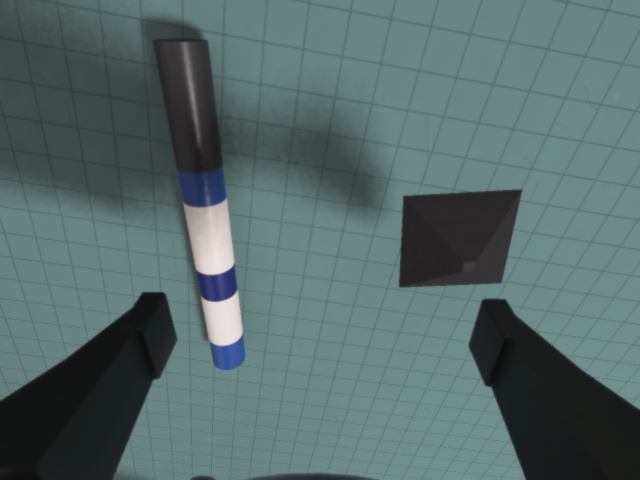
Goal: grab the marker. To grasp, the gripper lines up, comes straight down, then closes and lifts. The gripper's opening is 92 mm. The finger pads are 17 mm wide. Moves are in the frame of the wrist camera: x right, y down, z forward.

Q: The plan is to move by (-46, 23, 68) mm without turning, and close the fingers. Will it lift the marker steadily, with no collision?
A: Yes

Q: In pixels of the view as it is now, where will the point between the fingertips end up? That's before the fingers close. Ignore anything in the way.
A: (226, 336)

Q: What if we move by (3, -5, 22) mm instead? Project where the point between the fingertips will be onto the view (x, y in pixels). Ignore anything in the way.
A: (329, 293)

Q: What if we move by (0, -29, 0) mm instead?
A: (322, 226)

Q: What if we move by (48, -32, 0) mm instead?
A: (479, 216)

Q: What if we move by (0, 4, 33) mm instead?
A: (322, 312)

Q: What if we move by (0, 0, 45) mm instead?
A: (321, 297)

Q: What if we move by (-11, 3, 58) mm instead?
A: (297, 299)

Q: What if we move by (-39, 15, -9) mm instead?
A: (183, 378)

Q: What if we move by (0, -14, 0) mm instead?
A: (322, 274)
